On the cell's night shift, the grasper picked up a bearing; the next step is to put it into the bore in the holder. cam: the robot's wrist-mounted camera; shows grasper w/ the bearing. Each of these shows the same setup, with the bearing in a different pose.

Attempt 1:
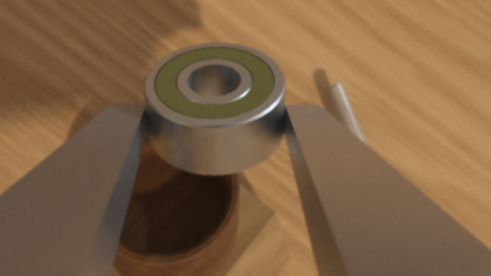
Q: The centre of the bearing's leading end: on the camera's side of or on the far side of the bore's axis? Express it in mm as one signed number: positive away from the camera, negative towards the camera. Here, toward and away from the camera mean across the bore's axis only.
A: +4.0
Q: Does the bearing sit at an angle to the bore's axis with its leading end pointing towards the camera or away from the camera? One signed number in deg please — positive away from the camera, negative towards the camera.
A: -20
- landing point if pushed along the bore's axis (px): (217, 162)

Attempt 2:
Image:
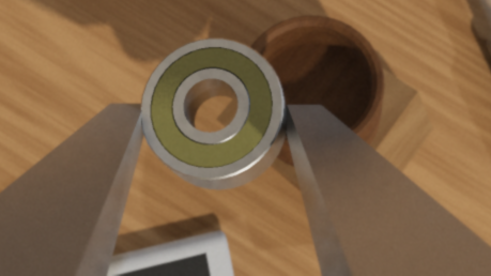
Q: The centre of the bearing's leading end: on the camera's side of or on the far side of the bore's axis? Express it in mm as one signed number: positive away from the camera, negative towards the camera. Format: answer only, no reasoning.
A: -5.2
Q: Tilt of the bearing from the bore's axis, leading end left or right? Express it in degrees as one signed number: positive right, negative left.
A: -2
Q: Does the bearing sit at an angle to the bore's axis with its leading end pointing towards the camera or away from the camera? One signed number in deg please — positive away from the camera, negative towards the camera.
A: +2
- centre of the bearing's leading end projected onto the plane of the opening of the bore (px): (231, 137)

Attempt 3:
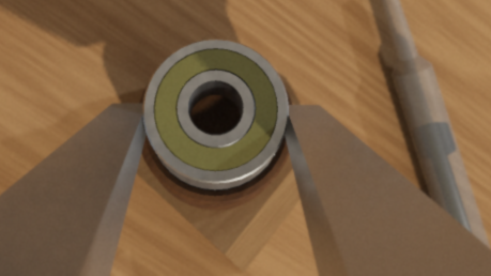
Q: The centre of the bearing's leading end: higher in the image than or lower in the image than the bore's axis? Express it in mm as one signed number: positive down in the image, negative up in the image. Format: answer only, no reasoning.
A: 0.0
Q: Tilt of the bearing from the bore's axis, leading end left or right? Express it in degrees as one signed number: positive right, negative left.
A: 0
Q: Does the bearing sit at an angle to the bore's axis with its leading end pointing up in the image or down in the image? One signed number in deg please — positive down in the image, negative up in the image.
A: 0
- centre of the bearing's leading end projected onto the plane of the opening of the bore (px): (215, 120)

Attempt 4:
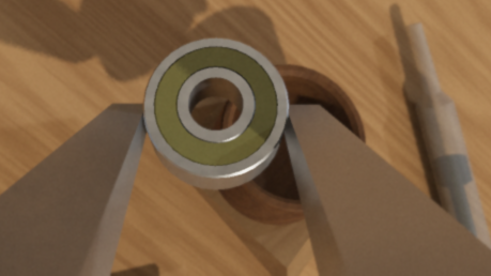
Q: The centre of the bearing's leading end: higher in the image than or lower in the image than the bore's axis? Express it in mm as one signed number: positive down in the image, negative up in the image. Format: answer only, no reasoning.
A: 0.0
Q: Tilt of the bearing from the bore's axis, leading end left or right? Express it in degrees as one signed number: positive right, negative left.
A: +9
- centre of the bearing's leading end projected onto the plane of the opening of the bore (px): (210, 129)
